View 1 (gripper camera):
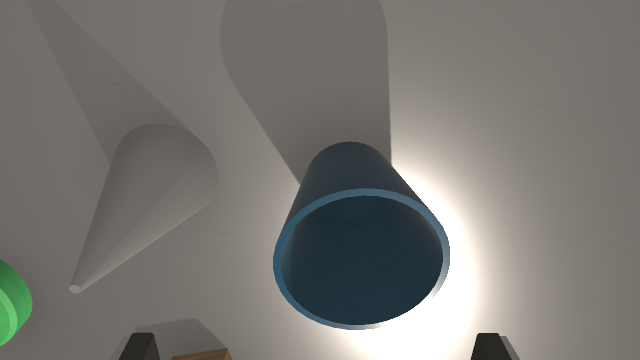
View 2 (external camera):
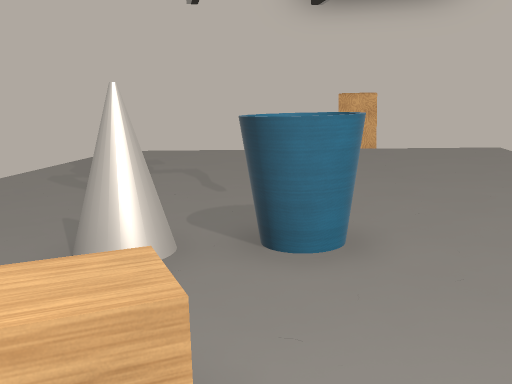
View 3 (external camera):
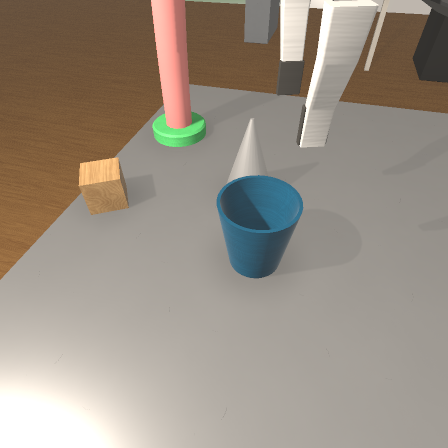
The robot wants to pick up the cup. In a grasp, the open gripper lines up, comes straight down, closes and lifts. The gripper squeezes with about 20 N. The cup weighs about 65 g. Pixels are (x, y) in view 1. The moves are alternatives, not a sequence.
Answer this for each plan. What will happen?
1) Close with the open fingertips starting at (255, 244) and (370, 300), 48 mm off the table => It slips out as the fingers close.
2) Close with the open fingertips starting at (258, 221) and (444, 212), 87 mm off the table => The fingers miss it, and close on air.
